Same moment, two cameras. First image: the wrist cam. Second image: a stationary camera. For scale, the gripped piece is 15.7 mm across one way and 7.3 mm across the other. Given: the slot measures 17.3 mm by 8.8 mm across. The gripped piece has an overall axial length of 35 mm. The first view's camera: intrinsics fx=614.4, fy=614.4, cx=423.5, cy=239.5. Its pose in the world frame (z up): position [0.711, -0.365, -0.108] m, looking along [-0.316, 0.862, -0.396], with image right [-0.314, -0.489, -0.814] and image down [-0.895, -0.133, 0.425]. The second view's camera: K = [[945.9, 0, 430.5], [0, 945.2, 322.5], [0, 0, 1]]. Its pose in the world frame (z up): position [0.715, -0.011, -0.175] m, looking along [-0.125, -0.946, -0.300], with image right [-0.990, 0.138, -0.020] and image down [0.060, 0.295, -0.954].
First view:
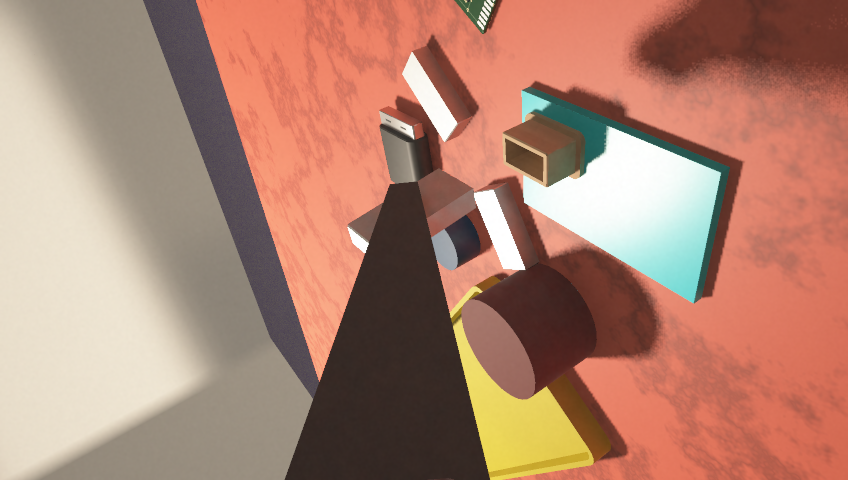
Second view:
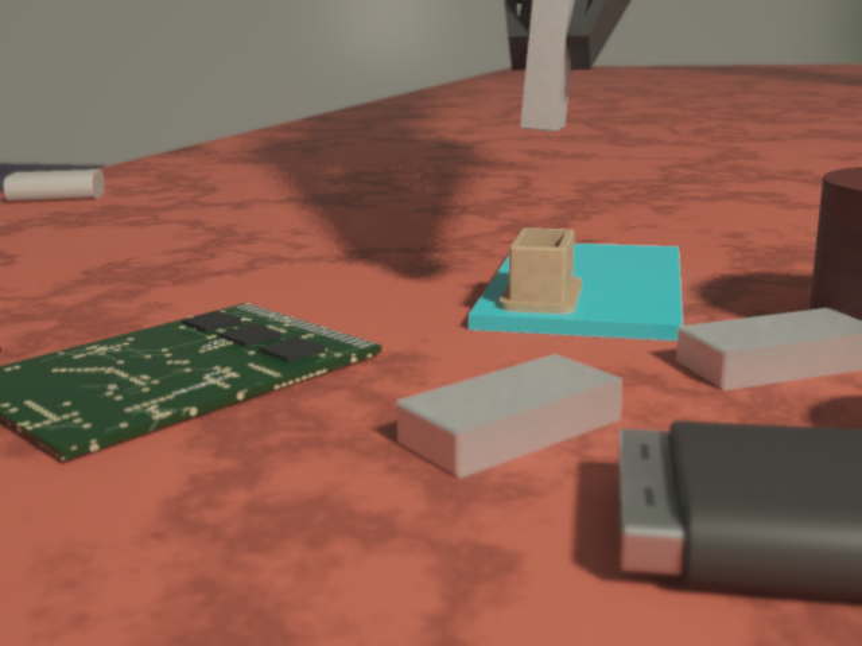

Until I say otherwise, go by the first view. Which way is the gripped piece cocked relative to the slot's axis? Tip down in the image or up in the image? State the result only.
Up

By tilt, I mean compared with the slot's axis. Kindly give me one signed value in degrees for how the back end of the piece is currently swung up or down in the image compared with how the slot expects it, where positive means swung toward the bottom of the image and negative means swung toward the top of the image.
+6°

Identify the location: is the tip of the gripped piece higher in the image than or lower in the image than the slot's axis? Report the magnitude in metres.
Higher, 0.0015 m

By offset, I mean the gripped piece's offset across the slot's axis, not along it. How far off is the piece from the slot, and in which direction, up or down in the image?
1.5 mm up

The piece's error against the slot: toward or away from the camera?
Away

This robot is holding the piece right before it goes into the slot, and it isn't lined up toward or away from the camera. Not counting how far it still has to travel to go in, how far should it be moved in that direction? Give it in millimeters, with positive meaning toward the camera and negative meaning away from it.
+1.8 mm

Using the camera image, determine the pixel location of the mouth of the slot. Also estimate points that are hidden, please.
(523,159)

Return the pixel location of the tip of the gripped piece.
(458,187)

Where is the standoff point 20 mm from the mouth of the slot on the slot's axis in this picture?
(473,184)

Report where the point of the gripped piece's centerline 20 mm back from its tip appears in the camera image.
(405,220)

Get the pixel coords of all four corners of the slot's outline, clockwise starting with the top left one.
(505,138), (543,157), (543,182), (506,162)

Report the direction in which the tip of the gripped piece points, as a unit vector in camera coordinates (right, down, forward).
[0.77, -0.51, 0.38]

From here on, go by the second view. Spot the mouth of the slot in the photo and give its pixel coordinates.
(542,237)

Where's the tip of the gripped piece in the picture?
(543,128)

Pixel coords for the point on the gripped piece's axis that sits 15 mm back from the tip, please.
(550,55)

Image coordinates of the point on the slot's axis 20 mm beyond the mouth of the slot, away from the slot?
(544,147)

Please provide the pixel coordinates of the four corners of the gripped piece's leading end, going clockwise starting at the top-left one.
(522,129), (533,125), (562,128), (553,132)

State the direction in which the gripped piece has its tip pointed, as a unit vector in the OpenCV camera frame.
[-0.07, 0.96, 0.27]

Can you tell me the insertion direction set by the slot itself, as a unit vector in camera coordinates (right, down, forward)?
[0.02, 0.95, 0.30]

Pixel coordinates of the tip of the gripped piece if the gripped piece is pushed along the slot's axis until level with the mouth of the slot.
(541,239)

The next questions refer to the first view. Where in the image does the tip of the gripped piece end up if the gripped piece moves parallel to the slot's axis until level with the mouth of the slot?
(518,157)

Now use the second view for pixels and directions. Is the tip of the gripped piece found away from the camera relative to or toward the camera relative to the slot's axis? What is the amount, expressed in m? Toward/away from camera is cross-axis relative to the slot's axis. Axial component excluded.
Toward, 0.0023 m

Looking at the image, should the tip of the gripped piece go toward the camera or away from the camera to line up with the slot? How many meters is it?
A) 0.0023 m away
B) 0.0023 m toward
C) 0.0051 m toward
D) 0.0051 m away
A
